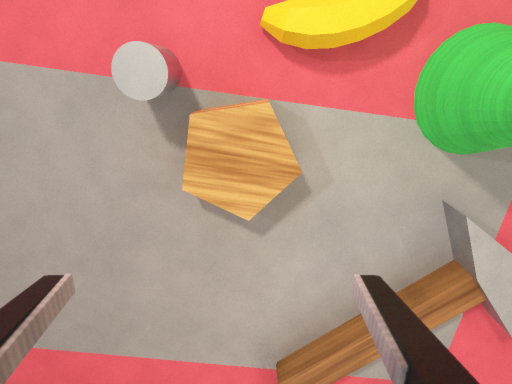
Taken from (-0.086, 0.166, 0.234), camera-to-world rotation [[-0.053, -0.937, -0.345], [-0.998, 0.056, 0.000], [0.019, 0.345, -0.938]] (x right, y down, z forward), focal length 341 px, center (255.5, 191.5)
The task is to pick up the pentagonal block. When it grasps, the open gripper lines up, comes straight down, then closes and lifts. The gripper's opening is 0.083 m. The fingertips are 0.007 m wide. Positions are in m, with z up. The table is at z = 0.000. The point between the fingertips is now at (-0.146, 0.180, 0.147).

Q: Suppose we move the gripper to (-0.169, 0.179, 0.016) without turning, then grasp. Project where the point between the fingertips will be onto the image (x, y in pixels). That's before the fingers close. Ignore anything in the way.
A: (236, 197)

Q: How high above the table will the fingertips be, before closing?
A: 0.016 m

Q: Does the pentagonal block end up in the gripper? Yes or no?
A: No

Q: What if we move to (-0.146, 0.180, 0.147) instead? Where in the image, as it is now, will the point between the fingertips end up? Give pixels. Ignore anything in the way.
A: (214, 281)

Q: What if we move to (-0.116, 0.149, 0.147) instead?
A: (316, 183)

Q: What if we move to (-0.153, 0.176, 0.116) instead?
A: (233, 248)

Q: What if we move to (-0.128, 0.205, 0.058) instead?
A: (179, 155)

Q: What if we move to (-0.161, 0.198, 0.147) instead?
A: (160, 326)

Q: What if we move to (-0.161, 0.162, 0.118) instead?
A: (271, 267)

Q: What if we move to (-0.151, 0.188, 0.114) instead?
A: (203, 243)
